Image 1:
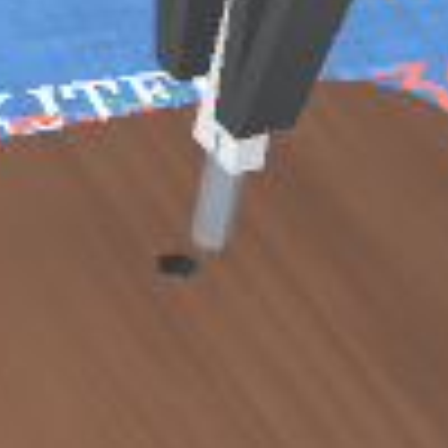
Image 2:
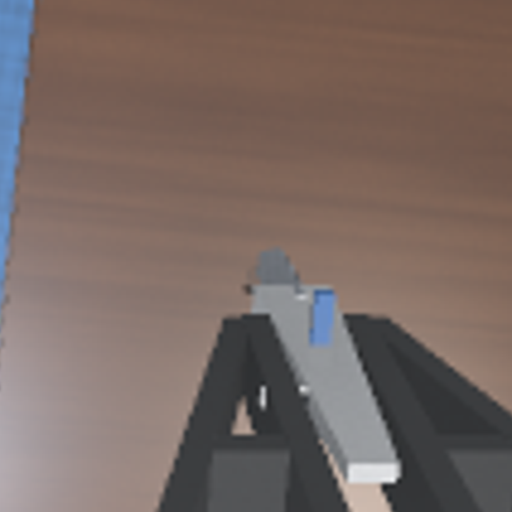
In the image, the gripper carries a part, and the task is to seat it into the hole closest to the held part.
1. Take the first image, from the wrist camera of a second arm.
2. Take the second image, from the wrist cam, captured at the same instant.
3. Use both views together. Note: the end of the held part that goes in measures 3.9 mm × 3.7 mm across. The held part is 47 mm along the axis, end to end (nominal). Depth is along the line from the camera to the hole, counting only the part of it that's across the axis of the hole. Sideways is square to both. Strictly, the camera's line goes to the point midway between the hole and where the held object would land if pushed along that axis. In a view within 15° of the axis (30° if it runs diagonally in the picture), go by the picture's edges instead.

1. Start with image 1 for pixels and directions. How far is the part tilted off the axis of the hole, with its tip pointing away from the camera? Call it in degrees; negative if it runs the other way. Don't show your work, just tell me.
-1
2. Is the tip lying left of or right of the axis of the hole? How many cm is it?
Right, 0.28 cm
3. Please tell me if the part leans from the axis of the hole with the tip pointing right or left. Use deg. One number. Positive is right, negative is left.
-2
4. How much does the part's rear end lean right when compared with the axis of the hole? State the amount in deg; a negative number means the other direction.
+2
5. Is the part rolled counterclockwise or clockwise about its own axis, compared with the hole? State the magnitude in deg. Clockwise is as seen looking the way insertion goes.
Can't tell exactly from this view: probably between 1° counterclockwise and 35° counterclockwise. A closer look or another angle would help.
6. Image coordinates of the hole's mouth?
(177, 264)
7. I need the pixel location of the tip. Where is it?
(209, 239)
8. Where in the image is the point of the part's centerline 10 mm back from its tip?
(226, 157)
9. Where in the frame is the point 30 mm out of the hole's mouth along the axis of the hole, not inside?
(219, 7)
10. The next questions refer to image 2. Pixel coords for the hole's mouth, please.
(263, 281)
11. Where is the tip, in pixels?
(272, 263)
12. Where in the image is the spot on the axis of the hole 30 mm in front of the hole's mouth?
(313, 408)
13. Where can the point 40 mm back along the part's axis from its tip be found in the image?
(353, 432)
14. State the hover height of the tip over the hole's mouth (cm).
0.25 cm
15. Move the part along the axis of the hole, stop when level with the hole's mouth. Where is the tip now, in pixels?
(268, 254)
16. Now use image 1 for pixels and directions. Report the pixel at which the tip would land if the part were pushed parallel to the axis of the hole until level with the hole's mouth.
(205, 259)
